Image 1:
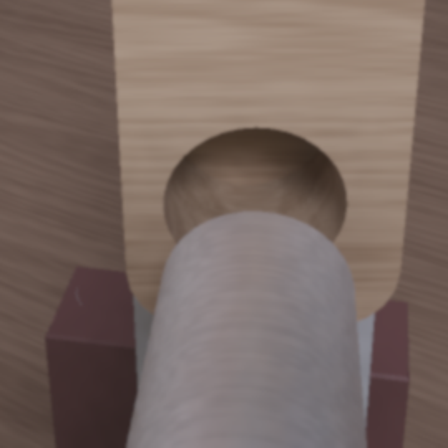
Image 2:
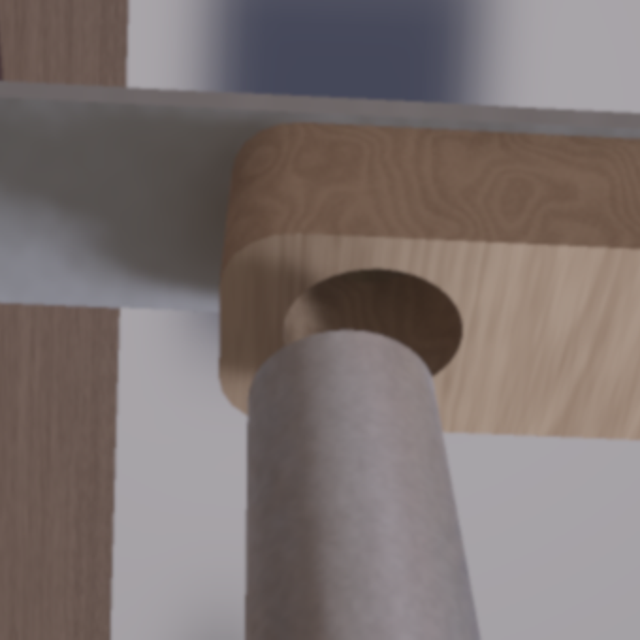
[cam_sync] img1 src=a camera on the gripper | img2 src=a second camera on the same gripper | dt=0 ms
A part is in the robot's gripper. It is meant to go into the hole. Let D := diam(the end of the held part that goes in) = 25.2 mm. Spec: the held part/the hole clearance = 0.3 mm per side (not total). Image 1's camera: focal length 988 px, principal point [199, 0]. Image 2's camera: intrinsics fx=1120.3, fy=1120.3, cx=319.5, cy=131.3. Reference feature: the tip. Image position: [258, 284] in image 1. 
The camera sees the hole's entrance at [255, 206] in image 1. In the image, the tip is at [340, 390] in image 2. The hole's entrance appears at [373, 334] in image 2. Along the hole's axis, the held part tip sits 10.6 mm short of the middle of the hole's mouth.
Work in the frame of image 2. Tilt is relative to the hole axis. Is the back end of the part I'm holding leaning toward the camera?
Yes.
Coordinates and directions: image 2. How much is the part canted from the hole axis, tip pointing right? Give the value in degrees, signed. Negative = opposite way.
-3
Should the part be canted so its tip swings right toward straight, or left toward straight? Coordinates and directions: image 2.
Right
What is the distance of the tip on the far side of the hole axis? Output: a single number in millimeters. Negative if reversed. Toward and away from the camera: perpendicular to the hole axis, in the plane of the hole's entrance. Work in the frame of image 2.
-0.4
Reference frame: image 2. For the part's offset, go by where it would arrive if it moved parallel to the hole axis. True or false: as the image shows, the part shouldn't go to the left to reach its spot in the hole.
True
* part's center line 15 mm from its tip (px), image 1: [252, 364]
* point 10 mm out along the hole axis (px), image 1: [258, 252]
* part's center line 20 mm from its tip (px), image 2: [350, 510]
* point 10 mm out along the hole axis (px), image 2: [375, 388]
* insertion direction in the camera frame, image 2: [0.00, -0.60, 0.80]
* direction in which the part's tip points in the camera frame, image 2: [-0.05, -0.53, 0.85]
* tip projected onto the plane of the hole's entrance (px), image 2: [339, 332]
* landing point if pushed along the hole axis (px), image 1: [254, 234]
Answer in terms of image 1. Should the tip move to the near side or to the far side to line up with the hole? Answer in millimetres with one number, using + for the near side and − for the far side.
4.8
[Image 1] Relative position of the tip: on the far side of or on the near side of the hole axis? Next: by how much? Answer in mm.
4.8 mm to the far side
